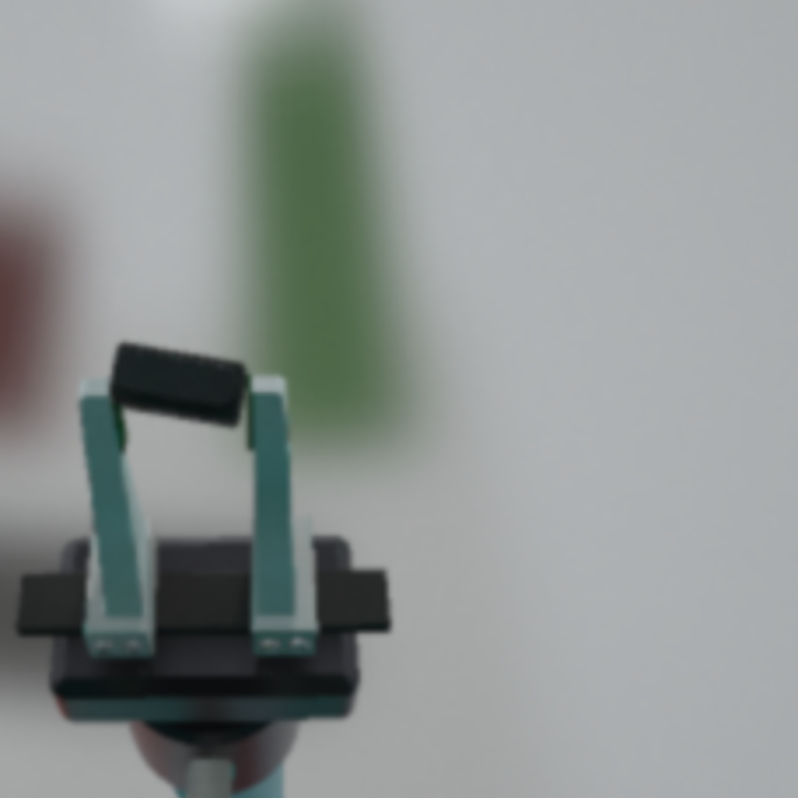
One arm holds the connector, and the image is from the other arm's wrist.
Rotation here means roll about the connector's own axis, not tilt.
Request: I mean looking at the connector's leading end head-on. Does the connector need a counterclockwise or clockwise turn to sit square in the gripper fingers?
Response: counterclockwise

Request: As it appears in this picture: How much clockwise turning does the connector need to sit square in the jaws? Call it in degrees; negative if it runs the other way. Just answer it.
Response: -11
